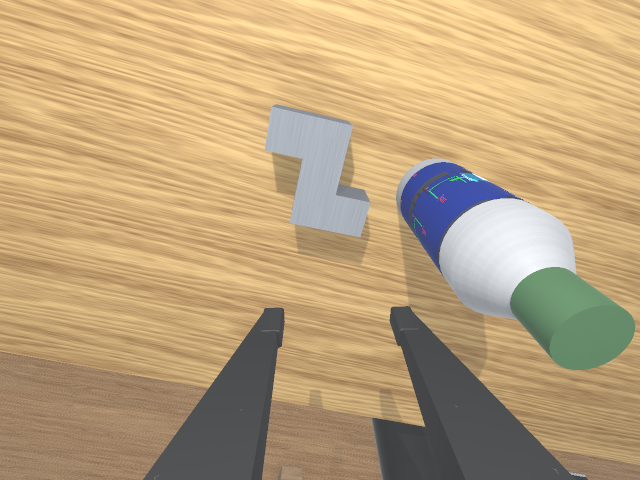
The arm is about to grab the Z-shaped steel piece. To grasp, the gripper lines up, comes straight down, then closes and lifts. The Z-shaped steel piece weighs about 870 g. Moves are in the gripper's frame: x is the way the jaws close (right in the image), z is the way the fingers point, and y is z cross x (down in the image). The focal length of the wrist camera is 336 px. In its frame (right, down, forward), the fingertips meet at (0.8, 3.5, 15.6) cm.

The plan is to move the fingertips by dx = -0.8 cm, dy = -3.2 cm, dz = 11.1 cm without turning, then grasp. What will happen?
It's held firmly, and lifts cleanly.
